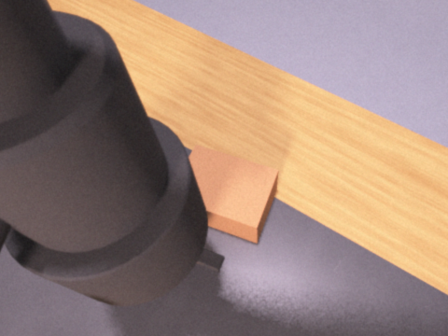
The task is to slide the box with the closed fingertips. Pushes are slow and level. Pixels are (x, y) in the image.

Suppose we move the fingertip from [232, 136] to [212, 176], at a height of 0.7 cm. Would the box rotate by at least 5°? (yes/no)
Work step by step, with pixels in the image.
In the image, it goes mostly down.
The center of mass is at [226, 192]. Projected to the push's height, it's at [227, 198].
The push's line passes left of the center of mass.
Pushing down, left of the center of mass, turns it counterclockwise.
Answer: yes
